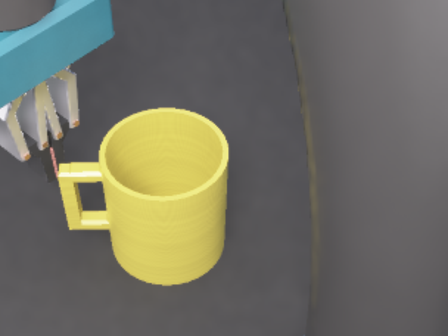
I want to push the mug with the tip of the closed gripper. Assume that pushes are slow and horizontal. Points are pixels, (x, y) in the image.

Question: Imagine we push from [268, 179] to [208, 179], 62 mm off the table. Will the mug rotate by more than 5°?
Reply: No.
